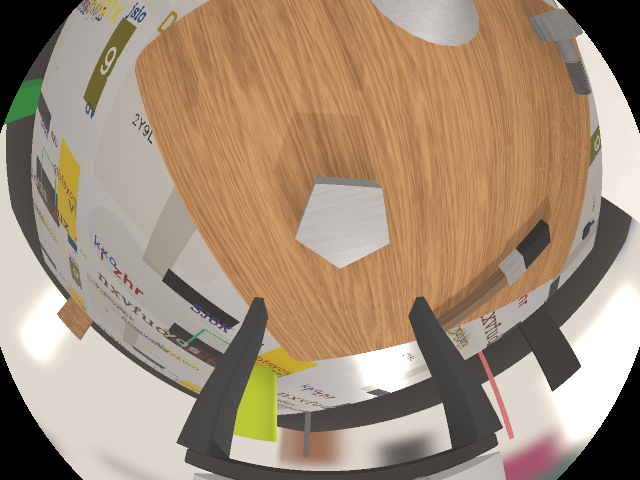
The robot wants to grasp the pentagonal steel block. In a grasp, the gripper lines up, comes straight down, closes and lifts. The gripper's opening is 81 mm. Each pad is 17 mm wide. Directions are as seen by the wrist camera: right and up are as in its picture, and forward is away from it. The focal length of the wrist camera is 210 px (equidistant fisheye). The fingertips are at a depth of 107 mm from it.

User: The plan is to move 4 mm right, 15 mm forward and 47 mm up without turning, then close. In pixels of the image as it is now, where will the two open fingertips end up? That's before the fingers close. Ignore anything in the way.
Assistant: [277, 223] and [410, 225]

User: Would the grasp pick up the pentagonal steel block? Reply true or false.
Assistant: true
